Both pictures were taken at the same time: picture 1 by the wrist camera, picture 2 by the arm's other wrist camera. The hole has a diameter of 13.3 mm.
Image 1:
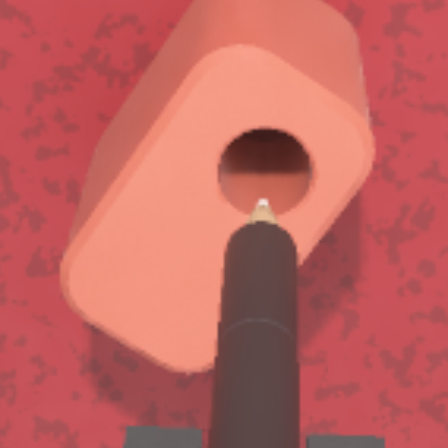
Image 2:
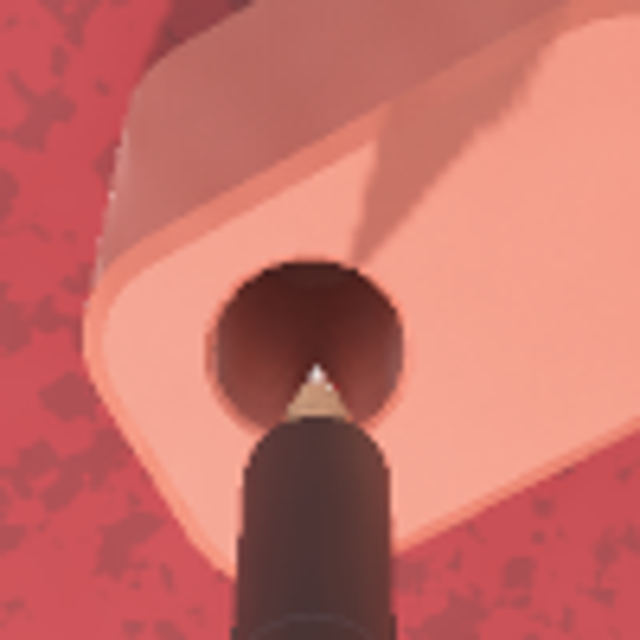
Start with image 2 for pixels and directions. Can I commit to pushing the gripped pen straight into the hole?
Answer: Yes. It's lined up and straight, so slide it straight in.
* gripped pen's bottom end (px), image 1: x=262, y=202
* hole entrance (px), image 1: x=264, y=175
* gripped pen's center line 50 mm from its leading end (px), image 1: x=256, y=363
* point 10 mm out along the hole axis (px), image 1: x=264, y=200
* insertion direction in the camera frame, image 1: [0.09, -0.45, 0.89]
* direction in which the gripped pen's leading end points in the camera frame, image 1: [0.10, -0.45, 0.89]
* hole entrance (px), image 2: x=308, y=353
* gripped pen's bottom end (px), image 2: x=318, y=375
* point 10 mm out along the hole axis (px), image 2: x=307, y=405
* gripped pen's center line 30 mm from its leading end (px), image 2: x=314, y=556
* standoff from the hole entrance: 7 mm
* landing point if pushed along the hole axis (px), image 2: x=319, y=338
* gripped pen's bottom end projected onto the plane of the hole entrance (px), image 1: x=263, y=183
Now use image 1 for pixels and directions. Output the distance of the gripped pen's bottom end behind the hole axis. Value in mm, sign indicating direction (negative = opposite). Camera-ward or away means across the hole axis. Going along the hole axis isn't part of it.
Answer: 1
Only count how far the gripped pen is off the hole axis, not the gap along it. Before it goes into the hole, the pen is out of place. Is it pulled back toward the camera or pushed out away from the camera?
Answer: Pushed out
